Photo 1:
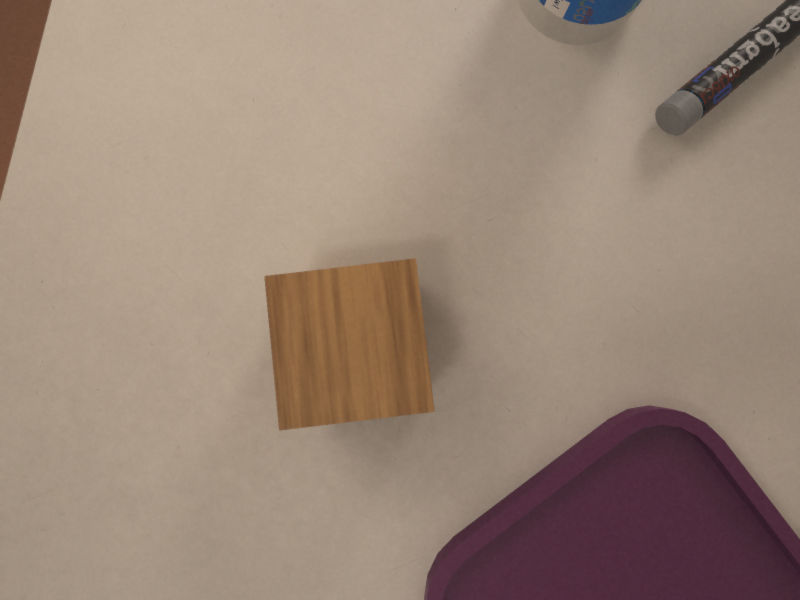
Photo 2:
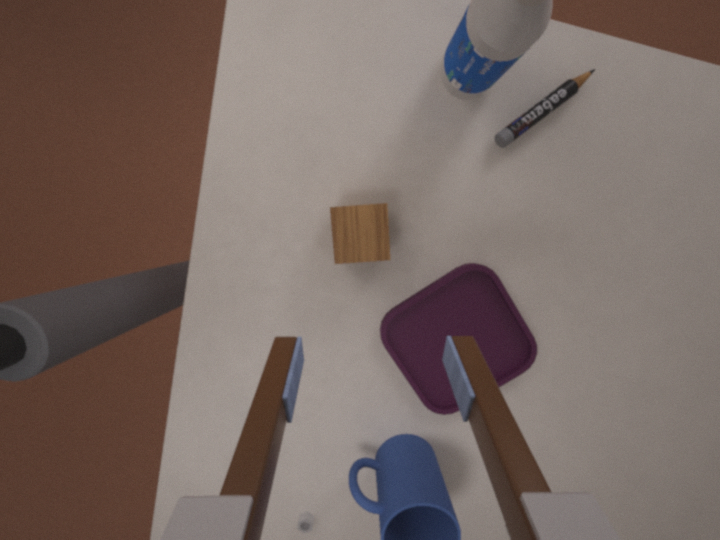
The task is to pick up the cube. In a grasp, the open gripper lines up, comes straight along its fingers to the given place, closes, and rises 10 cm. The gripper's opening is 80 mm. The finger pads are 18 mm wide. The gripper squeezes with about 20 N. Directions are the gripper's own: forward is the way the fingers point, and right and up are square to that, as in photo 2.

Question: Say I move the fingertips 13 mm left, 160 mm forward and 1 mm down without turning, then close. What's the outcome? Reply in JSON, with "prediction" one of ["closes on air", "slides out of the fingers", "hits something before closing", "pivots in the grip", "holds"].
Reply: {"prediction": "holds"}
